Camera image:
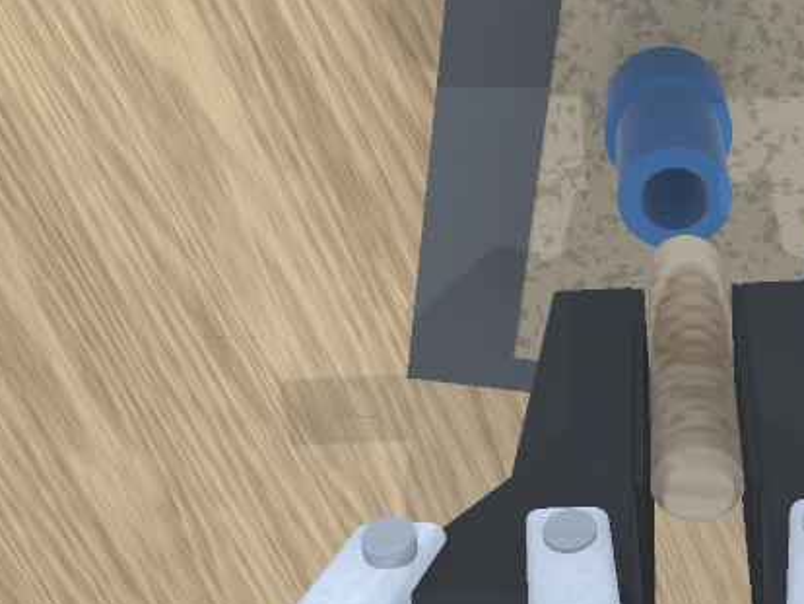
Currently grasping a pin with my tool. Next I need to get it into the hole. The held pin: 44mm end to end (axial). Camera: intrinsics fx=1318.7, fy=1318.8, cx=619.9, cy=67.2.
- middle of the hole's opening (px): [674, 199]
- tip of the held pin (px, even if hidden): [685, 262]
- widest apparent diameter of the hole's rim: 70 px
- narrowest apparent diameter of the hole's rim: 62 px
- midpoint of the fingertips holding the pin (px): [691, 363]
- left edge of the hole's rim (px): [640, 202]
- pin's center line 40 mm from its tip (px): [696, 467]
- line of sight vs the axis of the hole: 27.4°
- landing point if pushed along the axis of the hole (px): [678, 193]
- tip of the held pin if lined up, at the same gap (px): [681, 268]
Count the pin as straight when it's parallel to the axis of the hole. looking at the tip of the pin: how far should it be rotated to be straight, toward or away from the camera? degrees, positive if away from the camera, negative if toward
+1.9°
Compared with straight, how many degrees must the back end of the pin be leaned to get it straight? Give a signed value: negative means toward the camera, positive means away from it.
-1.9°
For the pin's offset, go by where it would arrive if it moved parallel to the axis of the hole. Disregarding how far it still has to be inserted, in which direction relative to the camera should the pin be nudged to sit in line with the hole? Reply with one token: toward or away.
away
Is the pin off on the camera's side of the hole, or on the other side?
the camera's side
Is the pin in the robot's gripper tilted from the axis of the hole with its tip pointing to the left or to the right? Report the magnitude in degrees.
right, 1.5°
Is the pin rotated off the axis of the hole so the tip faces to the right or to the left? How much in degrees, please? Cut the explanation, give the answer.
right, 1.5°
